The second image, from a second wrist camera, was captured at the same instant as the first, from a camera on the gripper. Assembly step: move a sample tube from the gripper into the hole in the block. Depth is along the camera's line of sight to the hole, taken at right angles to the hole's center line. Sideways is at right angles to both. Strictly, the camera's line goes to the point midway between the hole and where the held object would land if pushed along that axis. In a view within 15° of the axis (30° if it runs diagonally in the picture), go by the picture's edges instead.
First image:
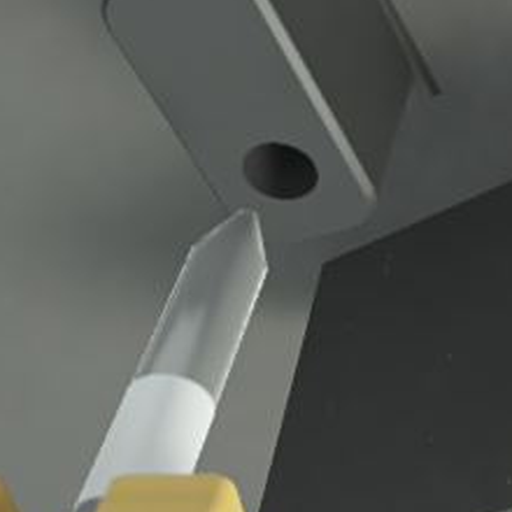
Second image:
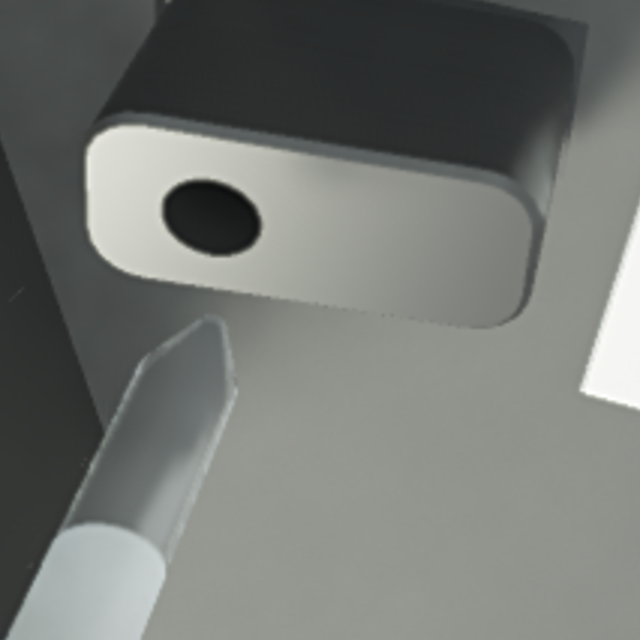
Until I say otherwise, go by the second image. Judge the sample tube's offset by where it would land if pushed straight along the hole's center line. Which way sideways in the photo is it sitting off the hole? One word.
right
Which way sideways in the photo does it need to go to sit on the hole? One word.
left
